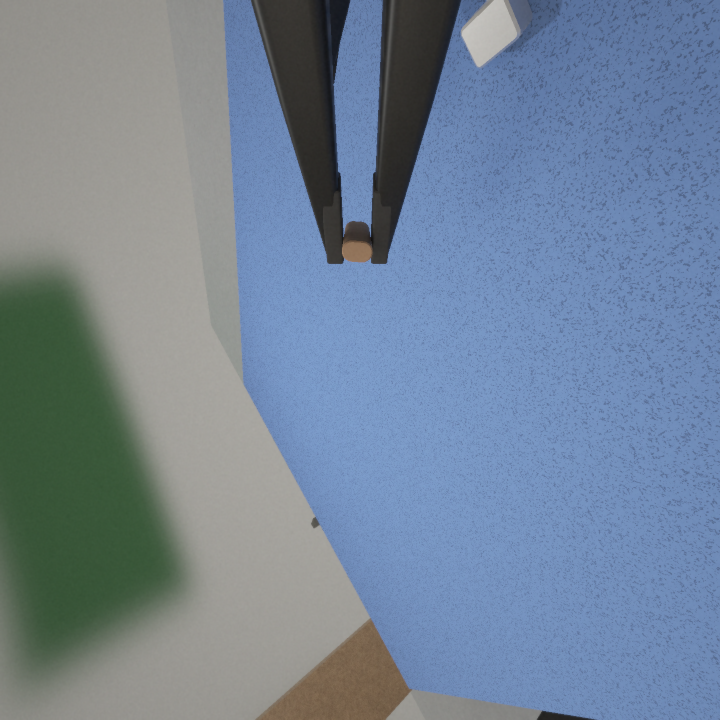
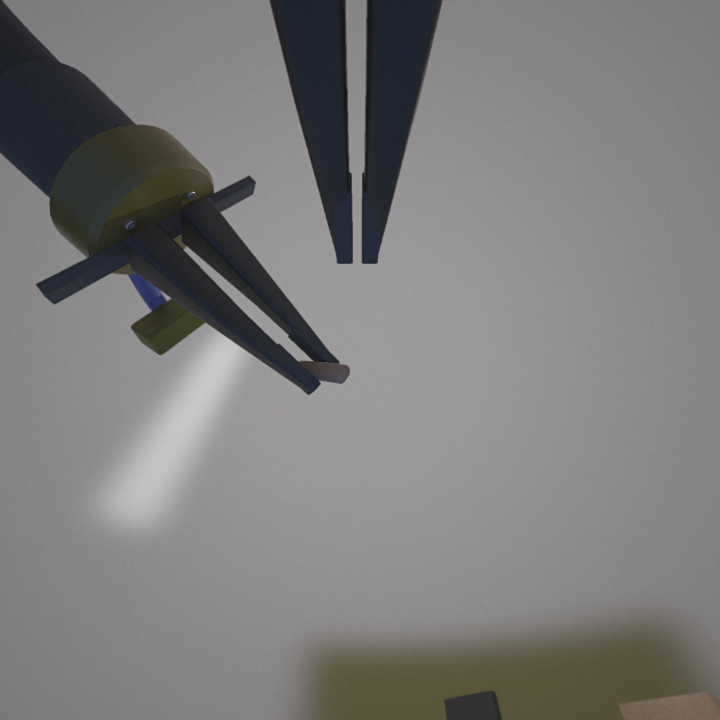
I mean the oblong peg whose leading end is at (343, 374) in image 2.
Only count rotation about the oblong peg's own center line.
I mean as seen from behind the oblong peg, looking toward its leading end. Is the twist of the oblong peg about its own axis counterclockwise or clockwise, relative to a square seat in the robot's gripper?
Clockwise
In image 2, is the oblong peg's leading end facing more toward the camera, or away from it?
Toward
